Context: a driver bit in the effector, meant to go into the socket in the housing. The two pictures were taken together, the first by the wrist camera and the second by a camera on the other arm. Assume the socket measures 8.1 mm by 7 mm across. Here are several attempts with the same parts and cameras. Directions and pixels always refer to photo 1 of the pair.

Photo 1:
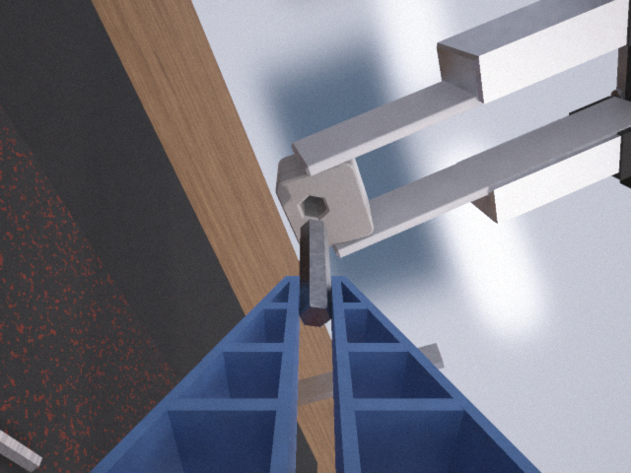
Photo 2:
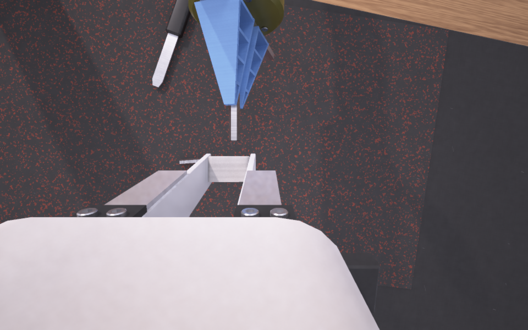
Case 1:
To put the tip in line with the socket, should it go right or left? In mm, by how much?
left, 0.1 mm
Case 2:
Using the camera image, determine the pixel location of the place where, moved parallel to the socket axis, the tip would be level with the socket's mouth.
(313, 207)
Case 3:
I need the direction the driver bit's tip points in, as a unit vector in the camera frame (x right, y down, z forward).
[-0.01, -0.58, 0.81]

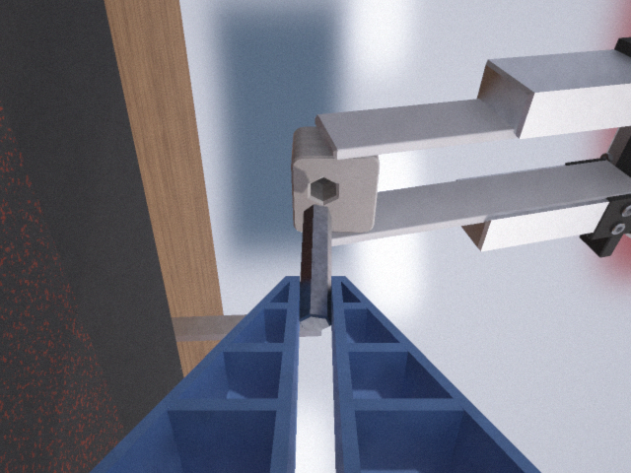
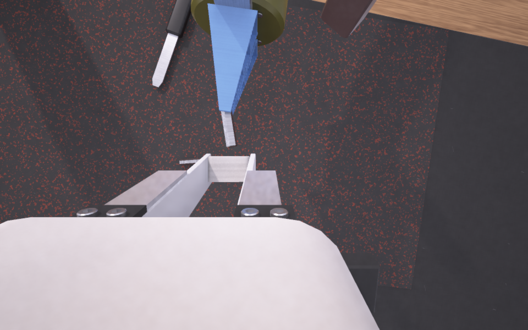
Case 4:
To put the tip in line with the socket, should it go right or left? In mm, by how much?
right, 1.6 mm
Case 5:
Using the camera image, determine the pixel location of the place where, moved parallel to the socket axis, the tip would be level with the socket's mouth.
(317, 196)
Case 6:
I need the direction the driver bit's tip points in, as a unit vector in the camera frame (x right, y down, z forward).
[0.02, -0.77, 0.64]

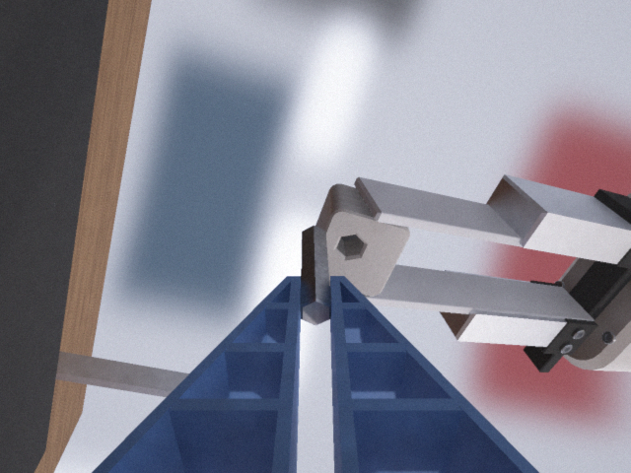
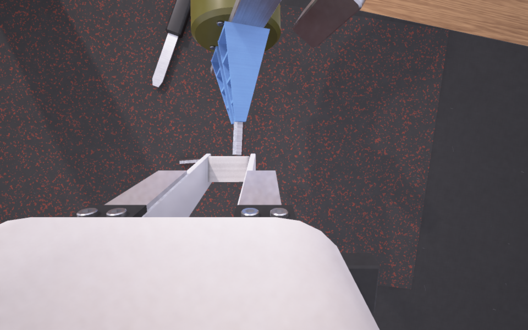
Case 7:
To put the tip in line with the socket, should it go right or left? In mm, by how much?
right, 10.1 mm
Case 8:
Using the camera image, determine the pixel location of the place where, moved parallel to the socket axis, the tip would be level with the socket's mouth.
(313, 232)
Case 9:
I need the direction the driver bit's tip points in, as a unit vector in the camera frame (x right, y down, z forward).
[-0.02, -0.50, 0.87]

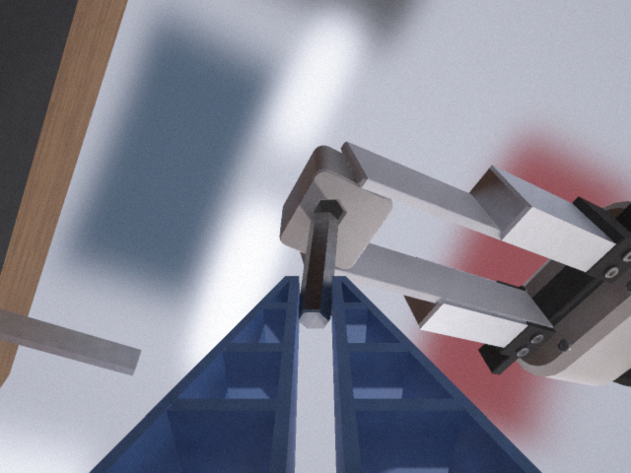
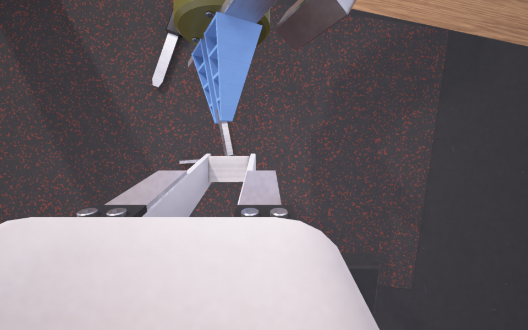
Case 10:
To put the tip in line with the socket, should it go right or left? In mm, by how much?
right, 1.2 mm
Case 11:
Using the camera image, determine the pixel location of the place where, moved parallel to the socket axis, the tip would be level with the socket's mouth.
(324, 219)
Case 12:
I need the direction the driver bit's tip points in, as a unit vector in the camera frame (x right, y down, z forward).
[0.09, -0.68, 0.73]

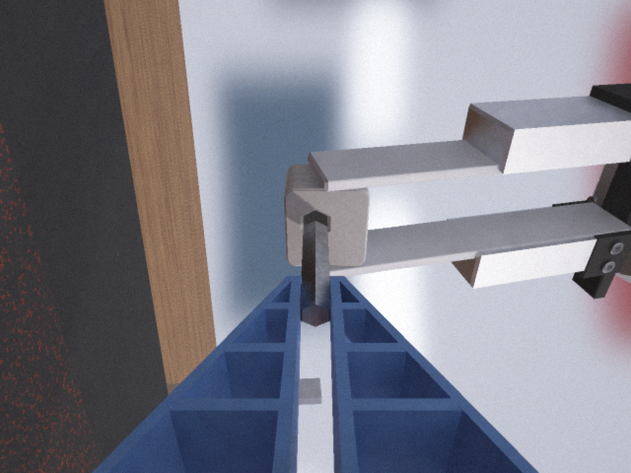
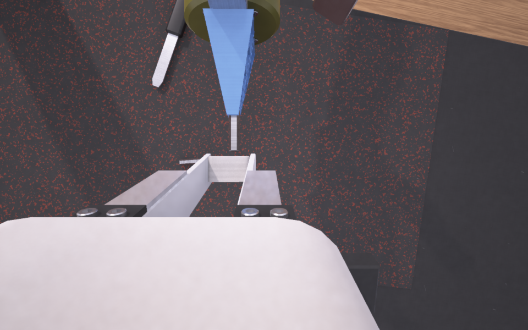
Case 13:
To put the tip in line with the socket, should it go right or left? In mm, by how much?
0.0 mm
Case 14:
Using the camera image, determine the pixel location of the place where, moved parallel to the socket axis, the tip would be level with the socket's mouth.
(315, 223)
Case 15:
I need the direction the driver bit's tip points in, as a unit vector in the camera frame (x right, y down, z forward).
[0.00, -0.55, 0.83]

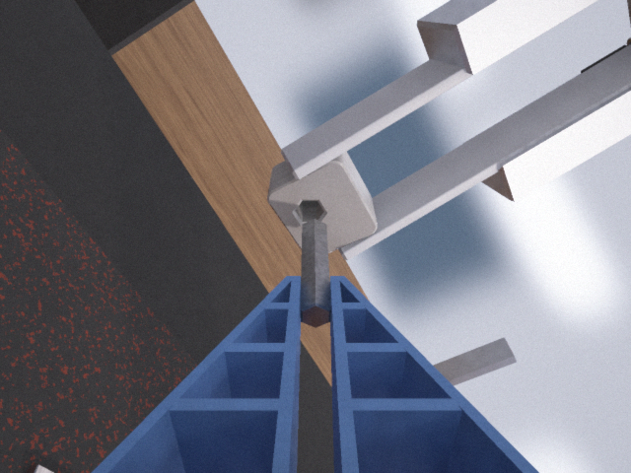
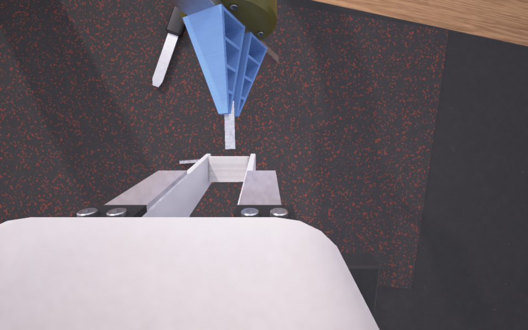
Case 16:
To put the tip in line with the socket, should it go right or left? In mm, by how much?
left, 1.3 mm
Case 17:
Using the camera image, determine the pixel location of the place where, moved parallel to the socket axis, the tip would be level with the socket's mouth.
(314, 219)
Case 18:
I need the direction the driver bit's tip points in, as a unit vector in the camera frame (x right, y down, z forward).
[-0.01, -0.58, 0.81]
